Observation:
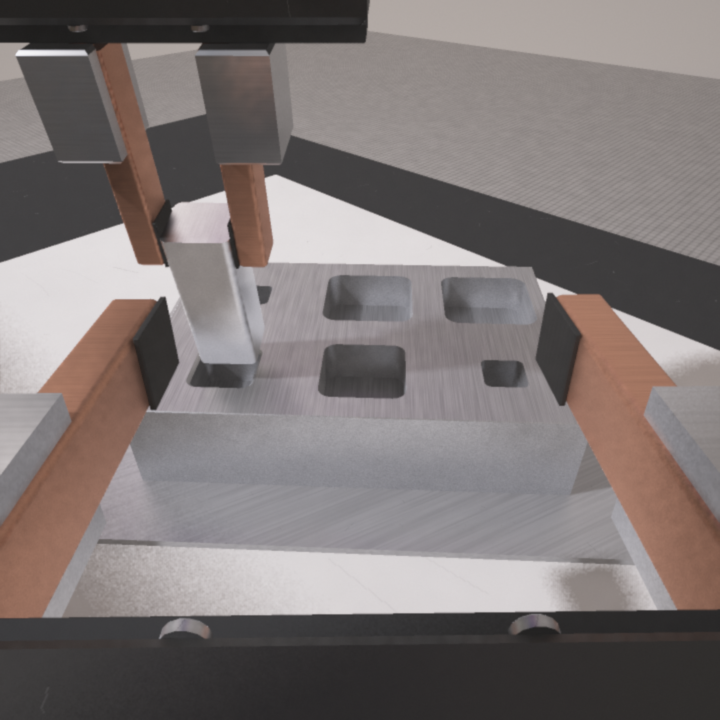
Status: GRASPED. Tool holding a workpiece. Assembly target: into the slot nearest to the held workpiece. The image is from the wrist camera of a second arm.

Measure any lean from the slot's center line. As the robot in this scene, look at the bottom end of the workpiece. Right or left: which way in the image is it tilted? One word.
right
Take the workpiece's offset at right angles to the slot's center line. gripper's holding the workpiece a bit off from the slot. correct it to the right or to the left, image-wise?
to the left
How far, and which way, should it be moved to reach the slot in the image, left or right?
5.5 mm left
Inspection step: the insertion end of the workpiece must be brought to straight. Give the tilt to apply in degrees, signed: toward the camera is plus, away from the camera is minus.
10°
